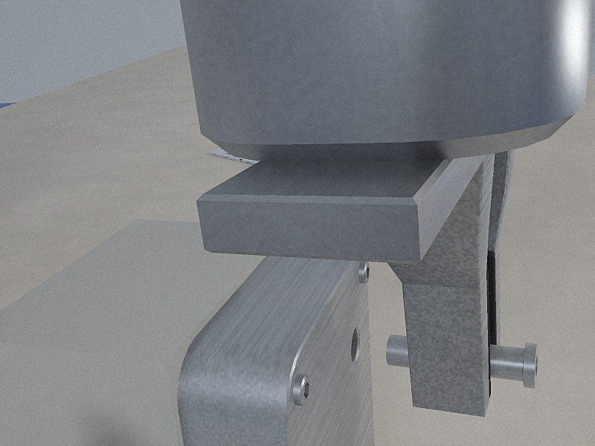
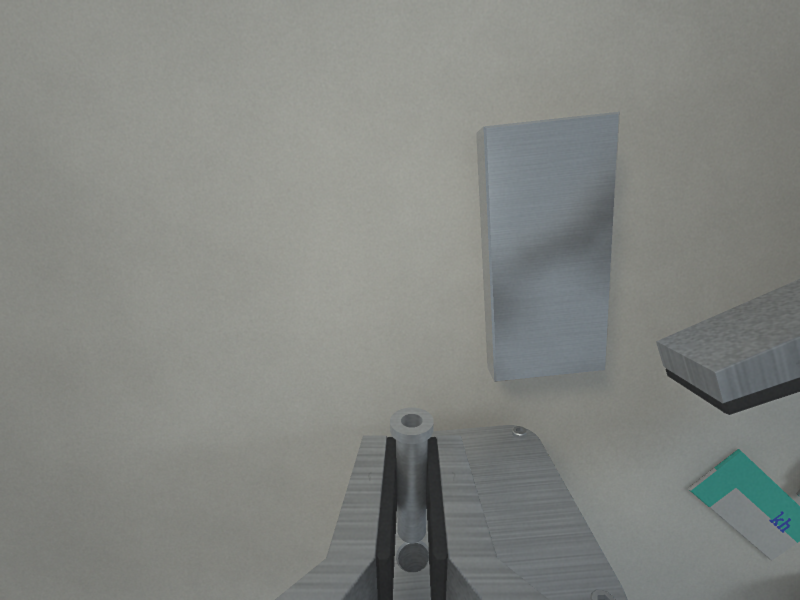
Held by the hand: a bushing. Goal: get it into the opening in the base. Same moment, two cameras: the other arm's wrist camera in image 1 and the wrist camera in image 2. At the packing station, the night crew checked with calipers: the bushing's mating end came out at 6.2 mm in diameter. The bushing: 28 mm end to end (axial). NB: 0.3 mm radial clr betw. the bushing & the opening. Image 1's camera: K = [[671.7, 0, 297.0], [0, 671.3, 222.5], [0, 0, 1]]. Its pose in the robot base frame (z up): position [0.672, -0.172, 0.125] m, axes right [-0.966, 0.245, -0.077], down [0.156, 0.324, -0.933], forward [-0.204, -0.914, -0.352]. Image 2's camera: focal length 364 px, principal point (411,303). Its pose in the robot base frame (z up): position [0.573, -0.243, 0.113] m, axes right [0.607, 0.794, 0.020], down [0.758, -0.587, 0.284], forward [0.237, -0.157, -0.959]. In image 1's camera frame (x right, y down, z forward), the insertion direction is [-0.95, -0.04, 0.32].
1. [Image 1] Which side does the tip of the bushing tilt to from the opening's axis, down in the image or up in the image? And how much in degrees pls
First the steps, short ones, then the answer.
Tip at (390,349)
20 mm back along its center line: (491,360)
If it were straight, that would be at (492,360)
The difference has a component of 0.9 px down in the image
At about 5.24 px/mm, that's 0.9 / 5.24 = 0.2 mm
Its rear end leans asin(0.2 / 20) = 1° that way, so its tip points up in the image
=> 1° up
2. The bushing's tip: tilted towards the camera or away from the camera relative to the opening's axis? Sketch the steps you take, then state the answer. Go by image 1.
If it were straight, the bushing would be seen about 80° from end-on
It's seen about 74° from end-on
Its rear end leans 80 - 74 = 6° towards the camera, so its tip points away from the camera
=> Away
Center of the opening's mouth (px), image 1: (355,345)
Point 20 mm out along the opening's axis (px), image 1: (453,355)
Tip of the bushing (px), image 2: (411,529)
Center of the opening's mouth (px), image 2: (413,555)
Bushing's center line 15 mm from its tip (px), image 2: (411,475)
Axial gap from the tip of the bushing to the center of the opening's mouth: 7.4 mm
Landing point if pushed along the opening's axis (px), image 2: (414,555)
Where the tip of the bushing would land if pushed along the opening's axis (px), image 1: (355,346)
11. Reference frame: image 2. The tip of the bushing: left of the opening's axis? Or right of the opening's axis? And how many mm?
0.3 mm right
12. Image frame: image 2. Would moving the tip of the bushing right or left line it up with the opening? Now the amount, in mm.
0.3 mm left
